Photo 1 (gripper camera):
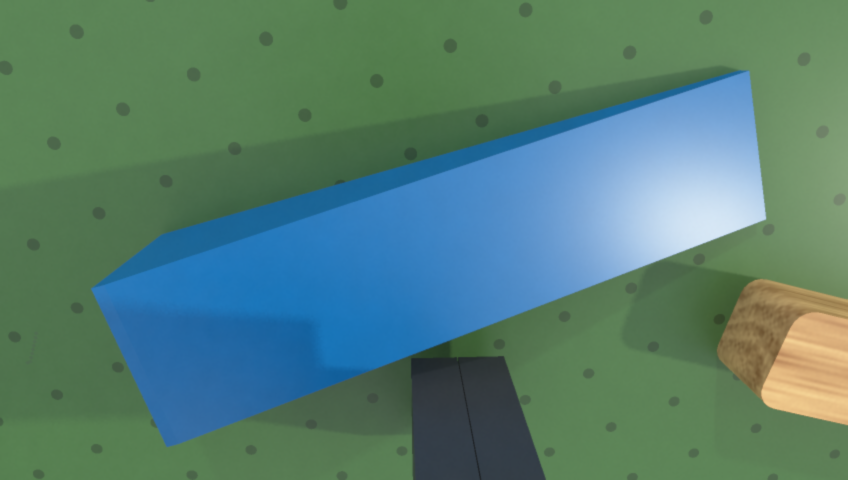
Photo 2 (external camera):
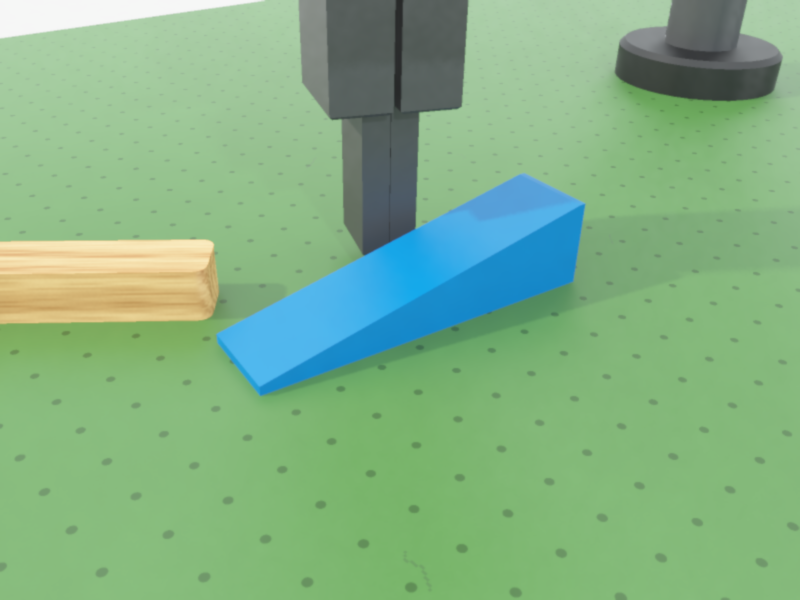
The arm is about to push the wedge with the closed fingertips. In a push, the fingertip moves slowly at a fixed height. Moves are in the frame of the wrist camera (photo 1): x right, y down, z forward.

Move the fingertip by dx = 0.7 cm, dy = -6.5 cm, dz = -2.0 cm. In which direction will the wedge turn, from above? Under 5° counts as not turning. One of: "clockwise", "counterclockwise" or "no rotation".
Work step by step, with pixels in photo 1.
The push goes from (456, 409) to (503, 48).
In photo 1, it goes mostly up.
The center of mass is at (388, 261). Projected to the push's height, it's at (388, 256).
The push's line passes right of the center of mass.
Pushing up, right of the center of mass, turns it counterclockwise.
Answer: counterclockwise
